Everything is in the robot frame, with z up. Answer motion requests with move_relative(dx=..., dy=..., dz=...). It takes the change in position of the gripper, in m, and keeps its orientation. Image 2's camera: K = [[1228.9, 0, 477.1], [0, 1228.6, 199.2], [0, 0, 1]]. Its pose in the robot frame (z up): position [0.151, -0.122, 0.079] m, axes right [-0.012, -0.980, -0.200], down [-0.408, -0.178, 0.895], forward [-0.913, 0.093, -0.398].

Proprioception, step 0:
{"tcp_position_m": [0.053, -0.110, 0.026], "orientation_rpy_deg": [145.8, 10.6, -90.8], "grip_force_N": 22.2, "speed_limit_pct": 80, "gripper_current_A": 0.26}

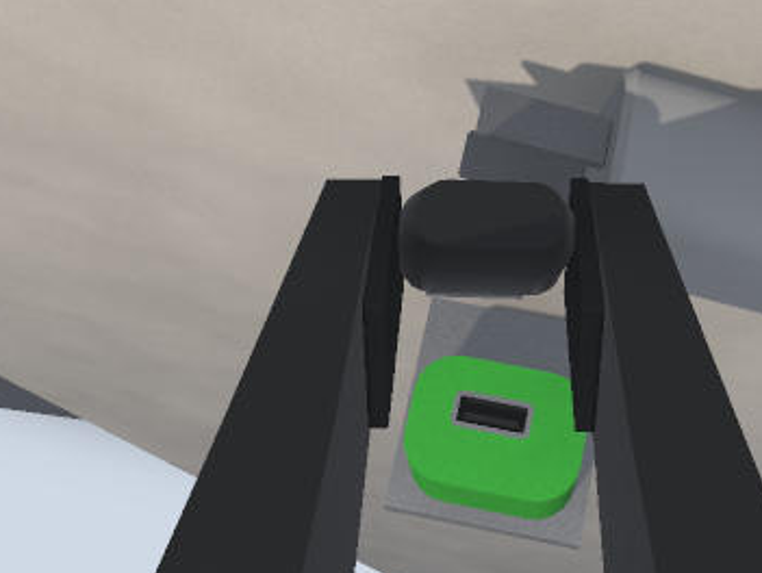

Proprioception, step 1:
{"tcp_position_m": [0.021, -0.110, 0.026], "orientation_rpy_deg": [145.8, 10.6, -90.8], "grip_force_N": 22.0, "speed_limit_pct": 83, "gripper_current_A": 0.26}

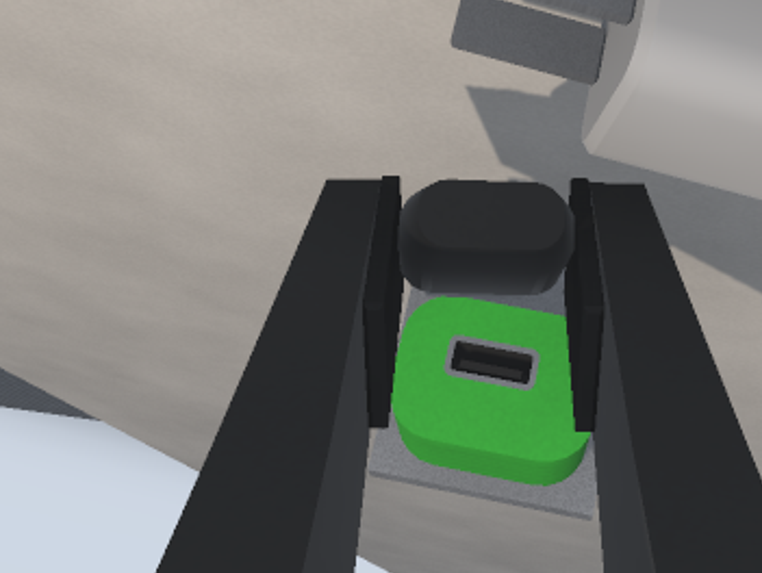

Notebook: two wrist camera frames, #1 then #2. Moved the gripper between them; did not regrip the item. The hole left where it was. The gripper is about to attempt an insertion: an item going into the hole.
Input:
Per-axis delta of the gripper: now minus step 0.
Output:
[-0.032, 0.000, 0.000]

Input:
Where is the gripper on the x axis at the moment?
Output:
0.021

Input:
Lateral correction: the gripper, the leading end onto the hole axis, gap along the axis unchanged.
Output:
move_relative(dx=0.000, dy=-0.002, dz=-0.002)
